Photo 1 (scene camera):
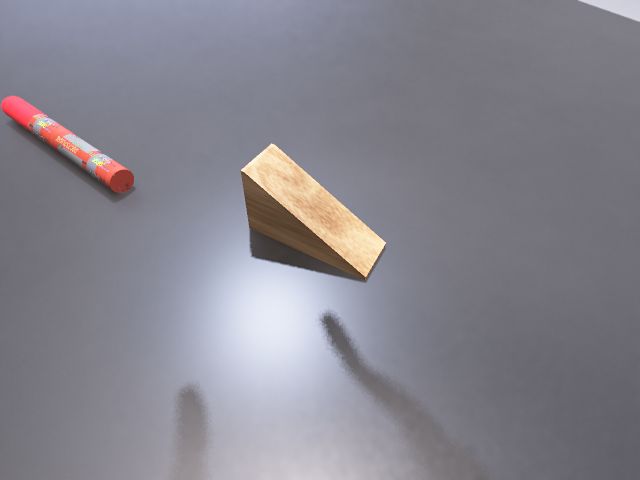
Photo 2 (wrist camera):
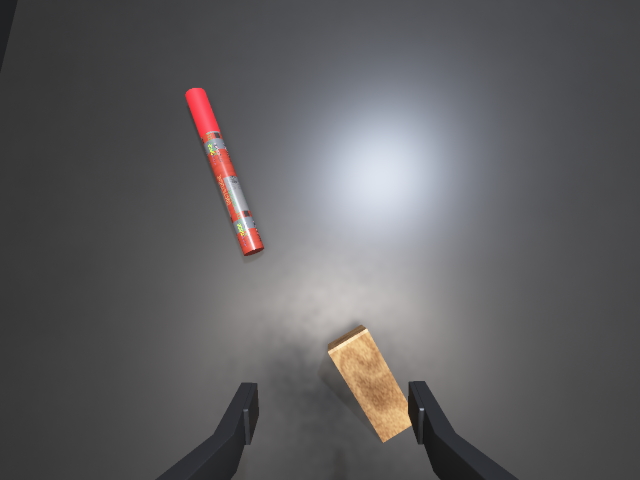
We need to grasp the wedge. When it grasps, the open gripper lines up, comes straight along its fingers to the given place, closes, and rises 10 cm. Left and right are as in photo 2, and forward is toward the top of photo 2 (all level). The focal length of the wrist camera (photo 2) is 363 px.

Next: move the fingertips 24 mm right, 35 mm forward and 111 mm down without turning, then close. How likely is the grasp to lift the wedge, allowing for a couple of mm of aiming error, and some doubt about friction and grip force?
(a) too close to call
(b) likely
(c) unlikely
c

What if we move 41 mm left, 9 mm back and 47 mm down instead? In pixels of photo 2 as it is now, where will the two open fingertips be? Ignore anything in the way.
(193, 393) and (304, 392)

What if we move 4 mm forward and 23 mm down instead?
(269, 374) and (396, 373)

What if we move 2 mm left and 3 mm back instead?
(253, 406) and (403, 405)
